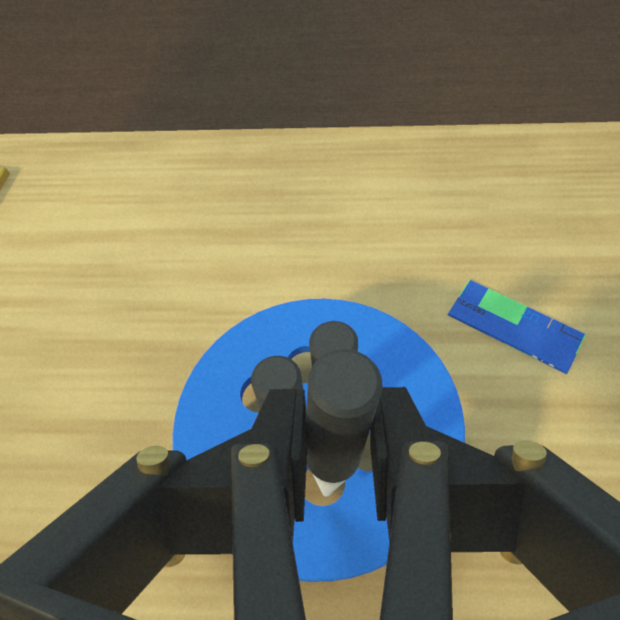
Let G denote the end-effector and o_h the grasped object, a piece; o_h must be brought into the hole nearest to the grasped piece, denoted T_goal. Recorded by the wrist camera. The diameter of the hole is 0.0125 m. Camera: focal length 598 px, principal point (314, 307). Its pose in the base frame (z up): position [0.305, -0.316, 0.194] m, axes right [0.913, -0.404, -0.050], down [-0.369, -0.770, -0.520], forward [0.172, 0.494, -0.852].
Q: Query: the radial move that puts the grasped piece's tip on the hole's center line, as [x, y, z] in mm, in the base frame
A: [0.7, 5.0, 0.0]
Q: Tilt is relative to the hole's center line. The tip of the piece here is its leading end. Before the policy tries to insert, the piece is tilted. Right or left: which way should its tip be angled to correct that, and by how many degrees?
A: Right, 4 degrees
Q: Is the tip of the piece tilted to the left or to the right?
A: The tip is tilted to the left.
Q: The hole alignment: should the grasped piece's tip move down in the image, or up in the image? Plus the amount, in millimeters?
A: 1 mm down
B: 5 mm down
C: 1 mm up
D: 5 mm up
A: D
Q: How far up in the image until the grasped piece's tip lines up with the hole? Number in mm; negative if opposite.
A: 5
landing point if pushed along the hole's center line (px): (327, 500)
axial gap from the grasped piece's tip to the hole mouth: 8 mm
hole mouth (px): (322, 482)
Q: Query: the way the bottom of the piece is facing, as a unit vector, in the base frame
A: [-0.06, 0.04, -1.00]
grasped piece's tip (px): (326, 492)
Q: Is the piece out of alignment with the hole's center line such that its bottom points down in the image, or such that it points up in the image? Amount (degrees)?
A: up, 1°
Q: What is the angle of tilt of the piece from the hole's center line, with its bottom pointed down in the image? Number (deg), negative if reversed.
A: -1
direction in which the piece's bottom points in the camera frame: [-0.02, 0.51, 0.86]
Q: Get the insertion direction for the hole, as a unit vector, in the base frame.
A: [0.00, 0.00, -1.00]
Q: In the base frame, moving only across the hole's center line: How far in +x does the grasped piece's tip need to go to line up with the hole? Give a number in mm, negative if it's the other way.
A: 1
